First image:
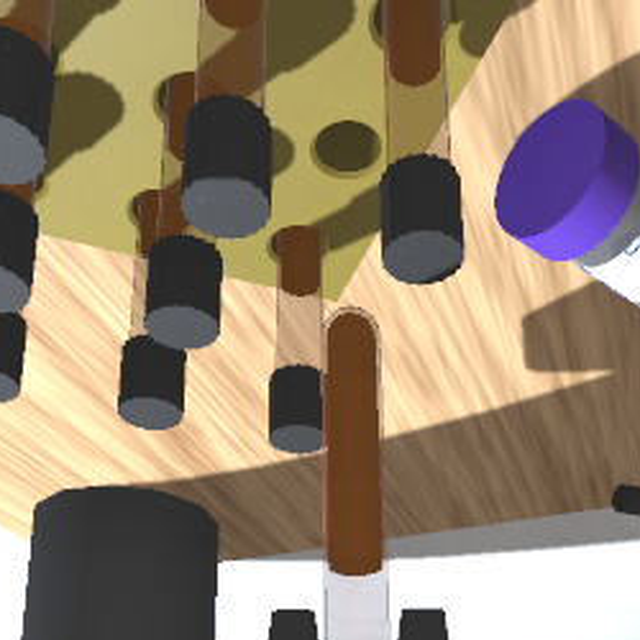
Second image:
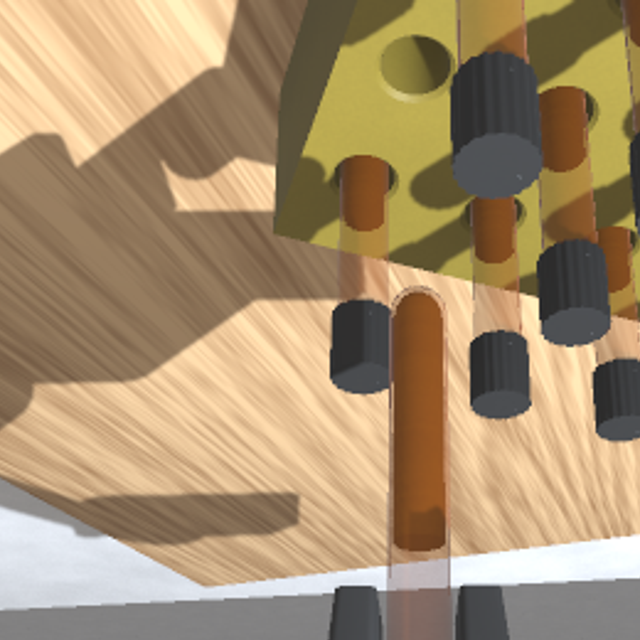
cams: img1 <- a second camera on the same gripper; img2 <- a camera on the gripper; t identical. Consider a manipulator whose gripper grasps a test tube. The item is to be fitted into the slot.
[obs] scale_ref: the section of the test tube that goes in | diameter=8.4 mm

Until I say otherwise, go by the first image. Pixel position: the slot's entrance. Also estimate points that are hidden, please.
(348, 151)
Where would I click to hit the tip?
(350, 312)
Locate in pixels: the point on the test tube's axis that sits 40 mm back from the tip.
(355, 572)
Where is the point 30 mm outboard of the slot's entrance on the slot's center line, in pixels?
(350, 309)
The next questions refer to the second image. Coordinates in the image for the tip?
(418, 291)
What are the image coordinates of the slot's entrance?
(415, 70)
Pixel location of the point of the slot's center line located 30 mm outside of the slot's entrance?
(417, 234)
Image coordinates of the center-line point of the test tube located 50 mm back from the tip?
(419, 621)
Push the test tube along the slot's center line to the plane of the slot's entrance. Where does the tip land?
(416, 103)
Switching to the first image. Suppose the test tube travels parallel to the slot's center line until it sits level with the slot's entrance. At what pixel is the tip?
(347, 120)
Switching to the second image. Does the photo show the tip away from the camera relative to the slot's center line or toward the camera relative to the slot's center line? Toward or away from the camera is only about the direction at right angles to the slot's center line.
Away
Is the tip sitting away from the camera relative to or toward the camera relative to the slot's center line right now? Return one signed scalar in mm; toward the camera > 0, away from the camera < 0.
-6
